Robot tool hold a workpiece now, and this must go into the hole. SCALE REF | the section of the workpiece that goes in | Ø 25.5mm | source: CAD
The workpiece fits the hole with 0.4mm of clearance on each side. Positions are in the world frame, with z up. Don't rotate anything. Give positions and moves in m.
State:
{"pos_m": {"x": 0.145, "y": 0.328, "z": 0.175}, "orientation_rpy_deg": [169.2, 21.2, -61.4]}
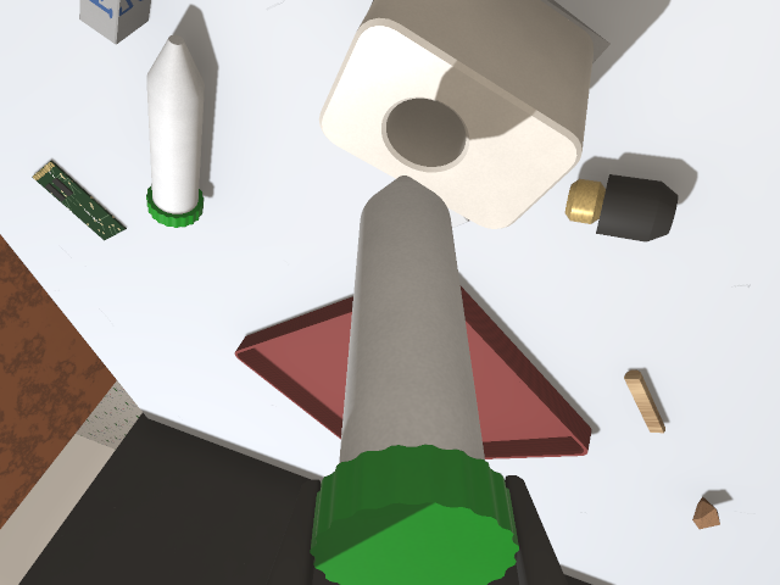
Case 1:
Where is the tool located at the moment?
{"x": 0.145, "y": 0.328, "z": 0.175}
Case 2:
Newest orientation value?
[169.2, 21.2, -61.4]
